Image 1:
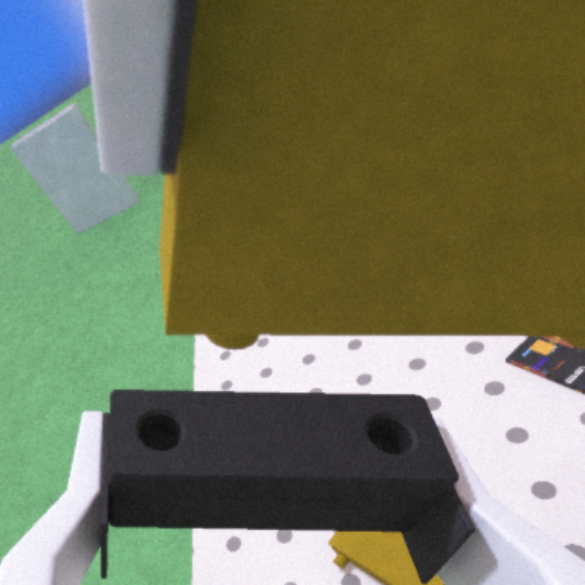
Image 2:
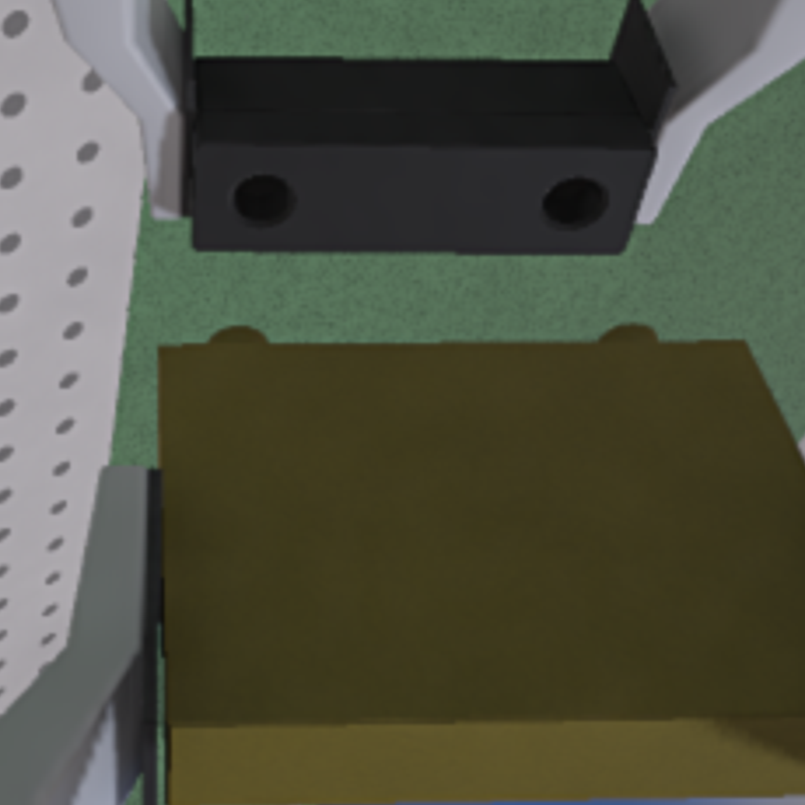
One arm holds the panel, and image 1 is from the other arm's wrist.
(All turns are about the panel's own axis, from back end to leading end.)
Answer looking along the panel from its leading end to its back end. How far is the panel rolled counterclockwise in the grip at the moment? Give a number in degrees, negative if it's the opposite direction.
0

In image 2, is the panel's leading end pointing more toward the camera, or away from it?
away

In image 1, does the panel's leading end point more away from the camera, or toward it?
away
